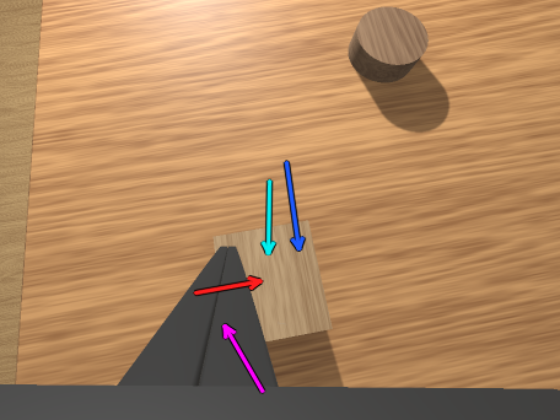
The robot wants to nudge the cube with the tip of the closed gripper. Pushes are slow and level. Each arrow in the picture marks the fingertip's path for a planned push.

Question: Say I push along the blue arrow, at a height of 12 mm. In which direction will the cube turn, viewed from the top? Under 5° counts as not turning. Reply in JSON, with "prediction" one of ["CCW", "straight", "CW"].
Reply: {"prediction": "CW"}
